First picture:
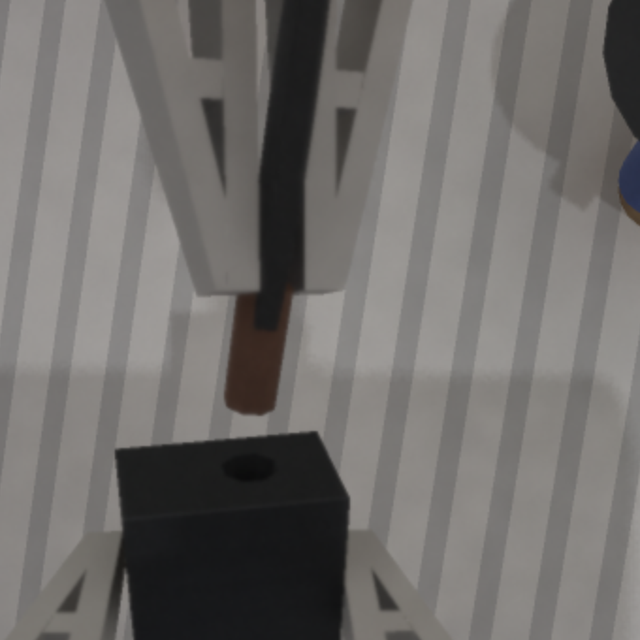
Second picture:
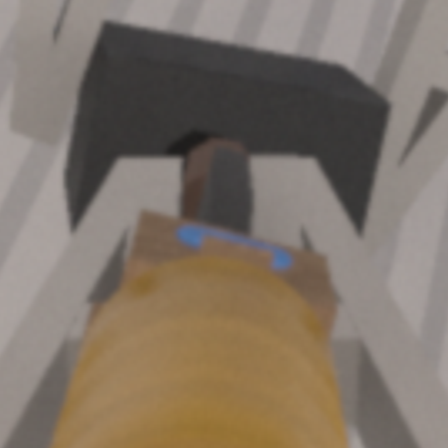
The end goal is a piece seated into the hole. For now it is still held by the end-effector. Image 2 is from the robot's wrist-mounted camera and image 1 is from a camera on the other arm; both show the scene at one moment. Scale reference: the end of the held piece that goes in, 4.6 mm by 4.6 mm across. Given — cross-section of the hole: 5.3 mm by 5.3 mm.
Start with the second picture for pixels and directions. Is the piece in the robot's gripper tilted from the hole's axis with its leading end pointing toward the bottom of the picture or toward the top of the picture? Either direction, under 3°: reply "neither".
neither
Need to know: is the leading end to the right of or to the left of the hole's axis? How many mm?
0.5 mm right
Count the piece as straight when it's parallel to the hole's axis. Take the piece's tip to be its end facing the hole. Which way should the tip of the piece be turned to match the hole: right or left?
Left
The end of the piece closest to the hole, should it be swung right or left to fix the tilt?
It should be swung left.
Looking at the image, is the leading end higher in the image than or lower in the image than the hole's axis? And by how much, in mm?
1.3 mm higher
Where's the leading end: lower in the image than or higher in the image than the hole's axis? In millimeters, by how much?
1.3 mm higher
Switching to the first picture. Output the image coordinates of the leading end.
(248, 404)
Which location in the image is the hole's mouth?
(249, 467)
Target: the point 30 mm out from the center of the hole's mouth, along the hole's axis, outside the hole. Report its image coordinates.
(247, 142)
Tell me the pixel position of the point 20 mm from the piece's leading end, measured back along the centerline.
(280, 179)
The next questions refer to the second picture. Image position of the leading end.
(219, 172)
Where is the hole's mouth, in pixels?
(199, 167)
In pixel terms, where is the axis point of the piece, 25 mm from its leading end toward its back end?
(213, 263)
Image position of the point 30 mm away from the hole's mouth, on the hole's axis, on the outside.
(260, 284)
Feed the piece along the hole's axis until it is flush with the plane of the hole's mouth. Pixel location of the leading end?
(207, 150)
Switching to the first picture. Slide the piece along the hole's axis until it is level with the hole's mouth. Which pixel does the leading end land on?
(249, 474)
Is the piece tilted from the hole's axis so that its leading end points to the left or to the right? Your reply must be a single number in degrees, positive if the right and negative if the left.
-8
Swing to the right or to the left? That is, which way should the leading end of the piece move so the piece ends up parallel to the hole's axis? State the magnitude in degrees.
8° right
